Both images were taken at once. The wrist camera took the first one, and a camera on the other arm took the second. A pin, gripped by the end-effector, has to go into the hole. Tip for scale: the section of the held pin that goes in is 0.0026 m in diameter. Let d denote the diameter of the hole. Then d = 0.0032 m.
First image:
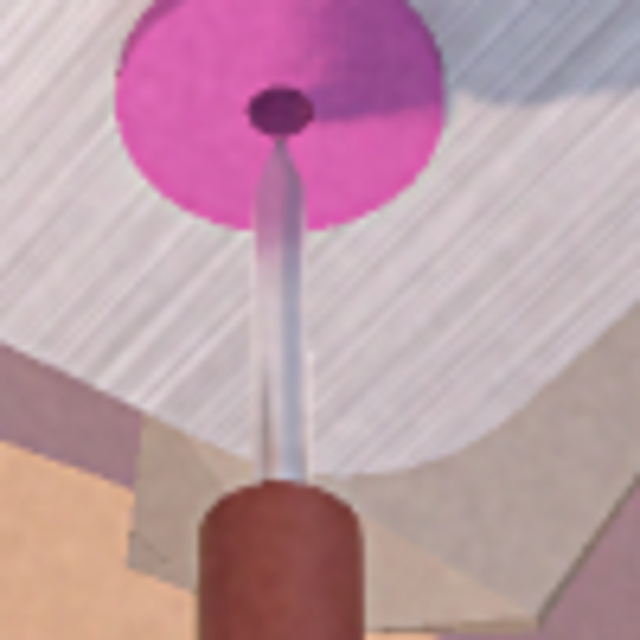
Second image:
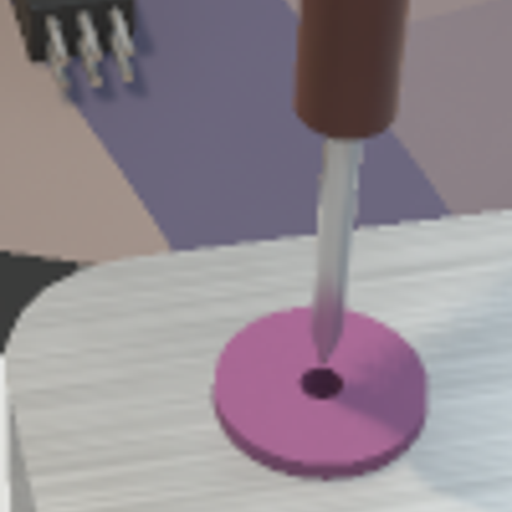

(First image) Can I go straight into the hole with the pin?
Yes. It's lined up and straight, so guide it straight in.
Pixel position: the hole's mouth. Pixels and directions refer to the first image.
[280, 112]
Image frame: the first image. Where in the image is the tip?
[280, 140]
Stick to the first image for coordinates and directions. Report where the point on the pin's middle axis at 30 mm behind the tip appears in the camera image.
[280, 612]
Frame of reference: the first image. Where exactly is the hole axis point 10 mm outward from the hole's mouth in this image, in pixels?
[280, 255]
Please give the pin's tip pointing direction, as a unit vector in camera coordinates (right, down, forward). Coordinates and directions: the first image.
[0.00, -0.79, 0.61]
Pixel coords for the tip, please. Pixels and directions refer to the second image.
[323, 364]
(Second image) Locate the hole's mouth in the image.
[321, 383]
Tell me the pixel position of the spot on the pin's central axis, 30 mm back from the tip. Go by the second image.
[350, 56]
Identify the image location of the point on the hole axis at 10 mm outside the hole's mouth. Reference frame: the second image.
[329, 289]
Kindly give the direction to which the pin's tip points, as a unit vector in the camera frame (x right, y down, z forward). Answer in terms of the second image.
[-0.07, 0.69, 0.72]
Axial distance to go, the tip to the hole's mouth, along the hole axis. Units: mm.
2.1 mm
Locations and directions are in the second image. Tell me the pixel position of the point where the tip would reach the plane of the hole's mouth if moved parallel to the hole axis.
[321, 383]
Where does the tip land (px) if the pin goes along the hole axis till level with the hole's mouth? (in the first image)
[280, 111]
